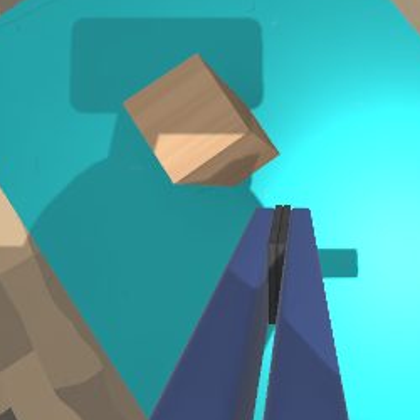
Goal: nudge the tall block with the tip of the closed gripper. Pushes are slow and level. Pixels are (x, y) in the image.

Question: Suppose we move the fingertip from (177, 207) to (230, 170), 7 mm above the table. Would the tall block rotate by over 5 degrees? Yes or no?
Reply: Yes

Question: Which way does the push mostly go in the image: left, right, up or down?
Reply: right
